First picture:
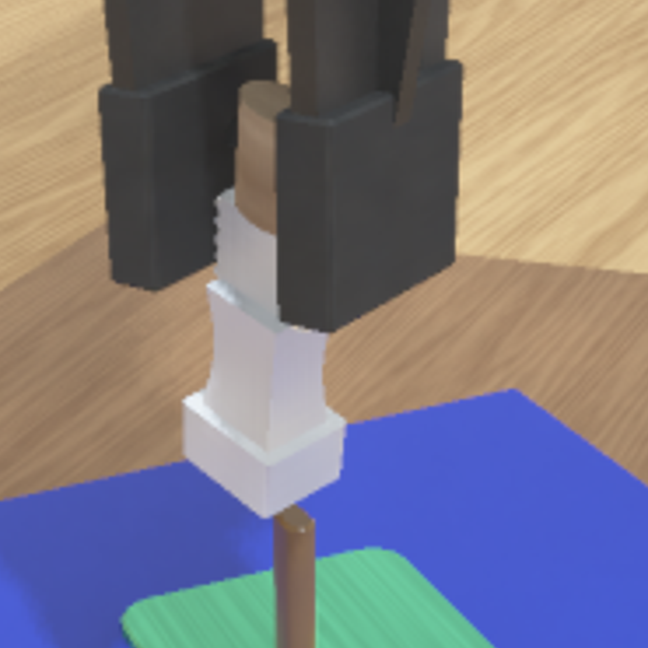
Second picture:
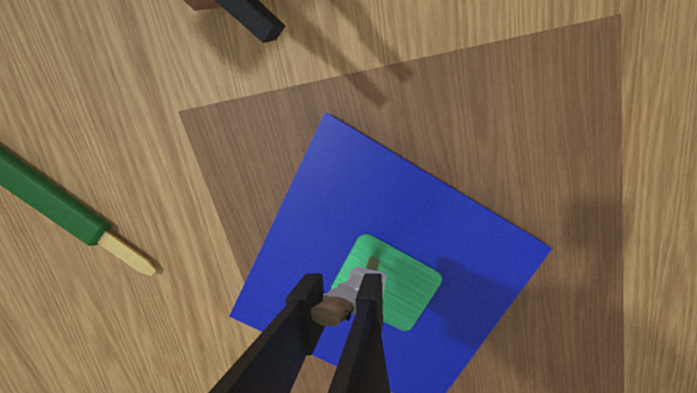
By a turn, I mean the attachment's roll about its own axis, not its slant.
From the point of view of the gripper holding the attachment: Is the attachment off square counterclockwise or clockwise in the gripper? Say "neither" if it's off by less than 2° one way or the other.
Clockwise
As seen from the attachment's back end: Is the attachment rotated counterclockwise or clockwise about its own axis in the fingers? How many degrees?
Clockwise, 12°
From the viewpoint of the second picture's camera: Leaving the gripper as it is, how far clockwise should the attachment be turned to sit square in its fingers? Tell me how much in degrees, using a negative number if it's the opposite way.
-12
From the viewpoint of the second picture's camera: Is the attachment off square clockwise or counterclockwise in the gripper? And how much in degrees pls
Clockwise, 12°
